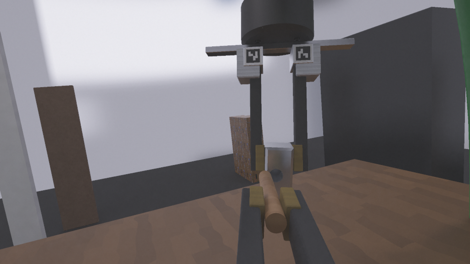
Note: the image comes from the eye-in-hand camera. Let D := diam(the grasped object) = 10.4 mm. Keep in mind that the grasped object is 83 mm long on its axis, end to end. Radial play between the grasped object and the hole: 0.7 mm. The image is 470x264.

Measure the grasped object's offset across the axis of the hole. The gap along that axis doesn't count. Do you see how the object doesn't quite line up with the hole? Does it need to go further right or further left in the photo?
It needs to go further right.
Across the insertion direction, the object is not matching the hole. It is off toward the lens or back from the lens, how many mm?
Toward the lens, 2 mm.
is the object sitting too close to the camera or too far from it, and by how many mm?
too close to the camera, 2 mm
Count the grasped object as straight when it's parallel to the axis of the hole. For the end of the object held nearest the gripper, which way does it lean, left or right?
right
